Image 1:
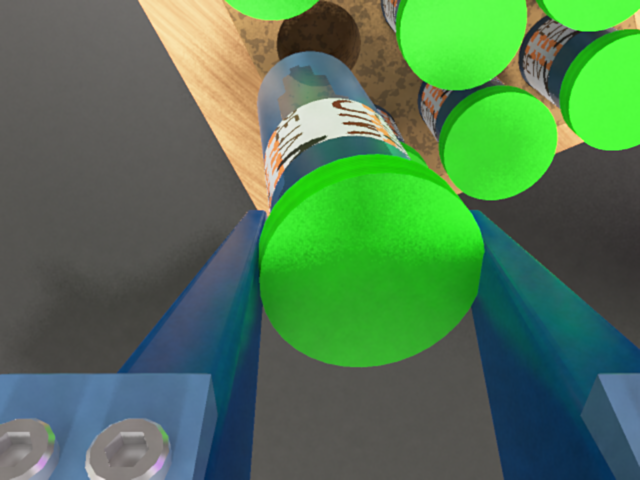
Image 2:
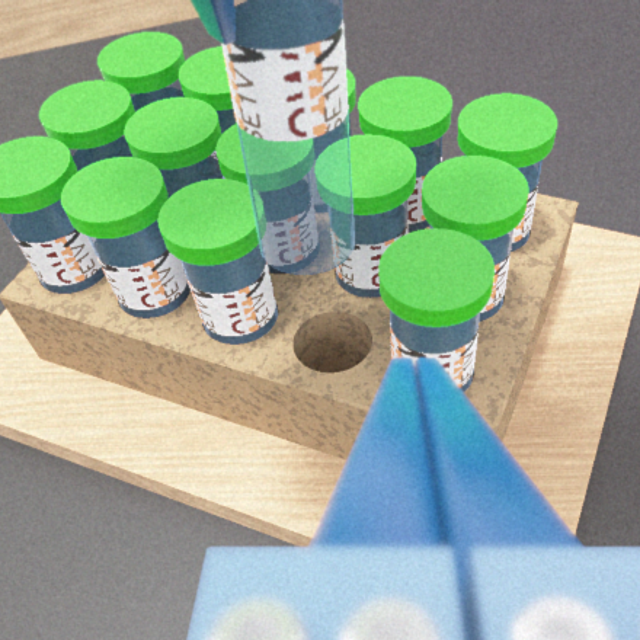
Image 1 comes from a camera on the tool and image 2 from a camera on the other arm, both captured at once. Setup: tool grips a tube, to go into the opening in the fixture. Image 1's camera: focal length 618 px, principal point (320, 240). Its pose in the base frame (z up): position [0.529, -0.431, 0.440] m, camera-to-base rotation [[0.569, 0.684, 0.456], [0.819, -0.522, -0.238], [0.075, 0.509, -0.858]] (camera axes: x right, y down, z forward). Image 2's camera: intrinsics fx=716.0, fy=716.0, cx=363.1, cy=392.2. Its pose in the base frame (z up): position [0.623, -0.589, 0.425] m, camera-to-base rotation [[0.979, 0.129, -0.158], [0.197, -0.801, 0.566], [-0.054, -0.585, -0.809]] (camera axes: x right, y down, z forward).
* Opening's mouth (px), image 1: (318, 45)
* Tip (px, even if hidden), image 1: (309, 103)
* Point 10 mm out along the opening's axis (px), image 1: (321, 53)
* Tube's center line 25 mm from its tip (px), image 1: (322, 138)
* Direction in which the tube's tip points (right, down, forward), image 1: [-0.12, -0.49, 0.86]
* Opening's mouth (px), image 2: (332, 341)
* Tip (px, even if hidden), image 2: (307, 246)
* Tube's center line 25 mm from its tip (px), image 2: (298, 164)
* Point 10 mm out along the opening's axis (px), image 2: (329, 320)
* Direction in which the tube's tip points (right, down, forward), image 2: [0.03, 0.63, 0.78]
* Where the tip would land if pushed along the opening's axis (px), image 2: (325, 356)
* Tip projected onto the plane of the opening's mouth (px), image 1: (300, 54)
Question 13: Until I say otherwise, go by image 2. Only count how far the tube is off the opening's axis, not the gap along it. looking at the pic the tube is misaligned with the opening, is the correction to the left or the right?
to the right
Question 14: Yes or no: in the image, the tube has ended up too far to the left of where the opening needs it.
Yes
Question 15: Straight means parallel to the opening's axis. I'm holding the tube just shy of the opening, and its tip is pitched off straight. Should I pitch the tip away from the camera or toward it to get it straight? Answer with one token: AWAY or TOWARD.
AWAY
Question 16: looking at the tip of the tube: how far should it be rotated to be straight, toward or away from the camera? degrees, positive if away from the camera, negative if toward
+2.8°
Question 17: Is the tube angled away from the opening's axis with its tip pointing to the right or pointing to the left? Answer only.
Left
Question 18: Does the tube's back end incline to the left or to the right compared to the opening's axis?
Right
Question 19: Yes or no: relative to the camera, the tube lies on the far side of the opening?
No
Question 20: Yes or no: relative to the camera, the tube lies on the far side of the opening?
No
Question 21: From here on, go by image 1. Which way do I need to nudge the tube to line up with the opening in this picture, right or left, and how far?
Right, 5.9 mm
